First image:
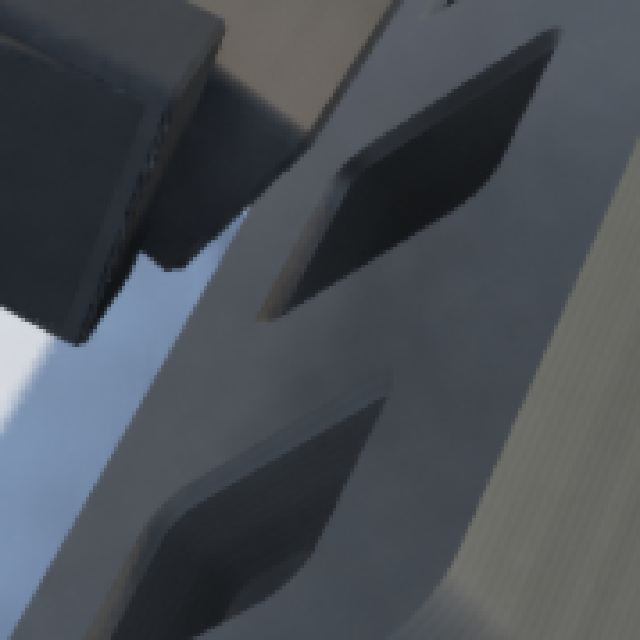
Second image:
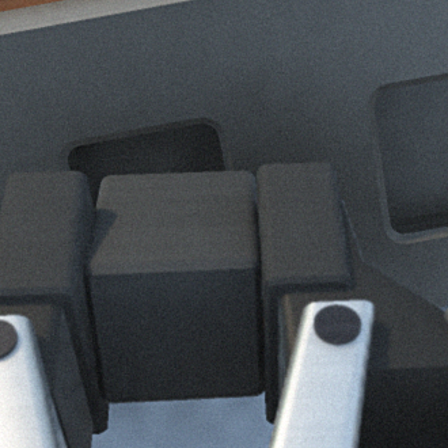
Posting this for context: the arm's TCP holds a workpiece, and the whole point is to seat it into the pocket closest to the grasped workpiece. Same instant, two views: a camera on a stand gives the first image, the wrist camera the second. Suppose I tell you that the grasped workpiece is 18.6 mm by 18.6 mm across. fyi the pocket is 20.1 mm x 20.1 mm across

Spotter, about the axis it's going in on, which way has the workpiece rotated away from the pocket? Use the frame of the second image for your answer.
Clockwise
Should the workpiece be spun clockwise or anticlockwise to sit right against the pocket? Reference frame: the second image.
anticlockwise
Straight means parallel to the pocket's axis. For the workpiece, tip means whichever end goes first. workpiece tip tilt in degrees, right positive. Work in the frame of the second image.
-4
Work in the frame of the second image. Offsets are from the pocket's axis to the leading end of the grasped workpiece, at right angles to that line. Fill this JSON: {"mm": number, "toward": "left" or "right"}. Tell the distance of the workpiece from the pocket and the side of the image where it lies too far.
{"mm": 4.1, "toward": "right"}
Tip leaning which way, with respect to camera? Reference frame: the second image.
Toward the camera.
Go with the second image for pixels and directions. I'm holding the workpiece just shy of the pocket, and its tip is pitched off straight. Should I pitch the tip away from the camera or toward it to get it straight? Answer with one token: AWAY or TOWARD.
AWAY
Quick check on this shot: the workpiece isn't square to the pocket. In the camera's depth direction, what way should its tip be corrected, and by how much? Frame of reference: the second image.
Away from the camera, 10°
